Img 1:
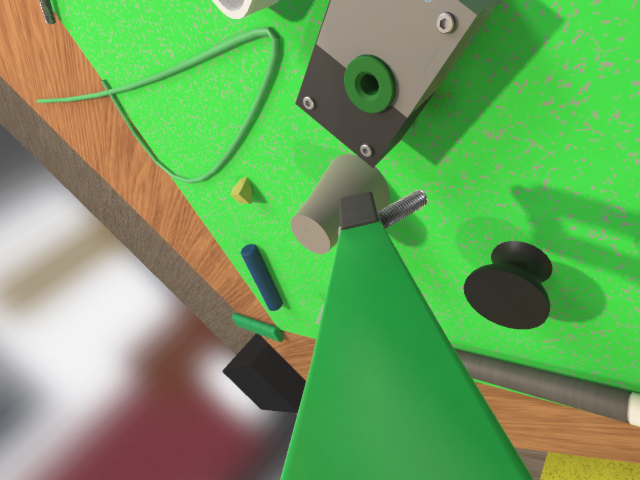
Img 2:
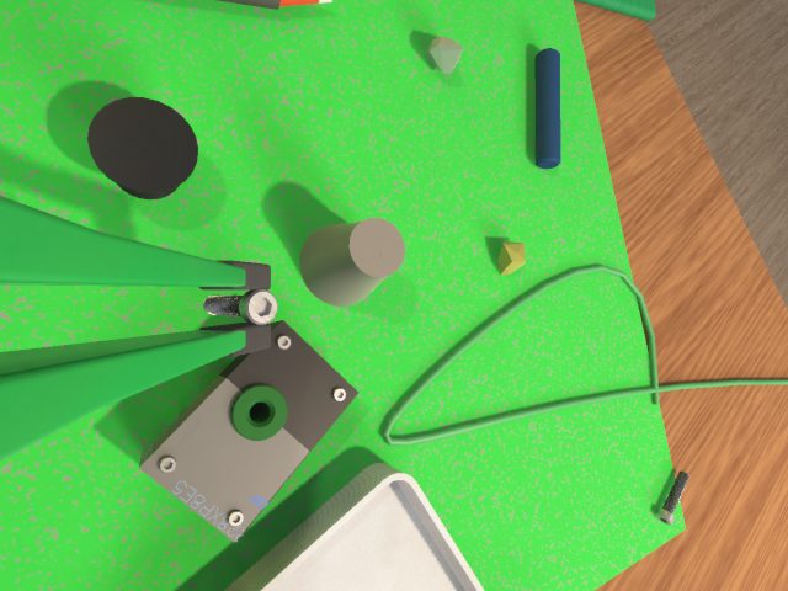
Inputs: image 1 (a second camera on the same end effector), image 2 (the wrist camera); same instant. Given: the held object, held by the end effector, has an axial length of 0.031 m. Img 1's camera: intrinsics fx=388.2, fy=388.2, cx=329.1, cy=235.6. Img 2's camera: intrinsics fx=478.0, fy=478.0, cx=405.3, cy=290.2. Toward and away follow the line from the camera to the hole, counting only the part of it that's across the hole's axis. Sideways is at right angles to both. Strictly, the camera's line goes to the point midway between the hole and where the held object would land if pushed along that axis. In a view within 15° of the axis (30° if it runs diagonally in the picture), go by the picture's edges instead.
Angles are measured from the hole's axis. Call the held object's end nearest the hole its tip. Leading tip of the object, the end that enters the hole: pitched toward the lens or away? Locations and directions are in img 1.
Toward the lens
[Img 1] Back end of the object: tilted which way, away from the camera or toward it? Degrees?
Away from the camera, 12°
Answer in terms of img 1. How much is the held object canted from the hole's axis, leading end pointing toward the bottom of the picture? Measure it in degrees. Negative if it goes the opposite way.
16
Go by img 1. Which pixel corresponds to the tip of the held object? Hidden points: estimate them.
(421, 197)
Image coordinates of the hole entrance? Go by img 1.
(367, 86)
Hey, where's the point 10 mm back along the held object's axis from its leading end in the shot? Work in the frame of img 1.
(398, 210)
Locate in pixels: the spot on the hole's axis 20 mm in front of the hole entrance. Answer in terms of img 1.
(331, 113)
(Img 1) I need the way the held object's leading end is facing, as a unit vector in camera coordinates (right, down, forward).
[0.81, -0.45, 0.38]
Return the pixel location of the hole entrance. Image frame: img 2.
(260, 412)
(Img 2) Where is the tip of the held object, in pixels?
(212, 304)
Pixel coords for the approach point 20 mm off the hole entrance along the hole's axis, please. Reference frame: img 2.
(273, 420)
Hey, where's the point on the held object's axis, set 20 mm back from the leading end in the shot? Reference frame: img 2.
(243, 306)
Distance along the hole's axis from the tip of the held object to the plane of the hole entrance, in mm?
8 mm
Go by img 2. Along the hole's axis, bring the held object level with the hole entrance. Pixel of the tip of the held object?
(210, 306)
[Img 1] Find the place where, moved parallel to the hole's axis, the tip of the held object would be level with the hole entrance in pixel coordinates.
(431, 184)
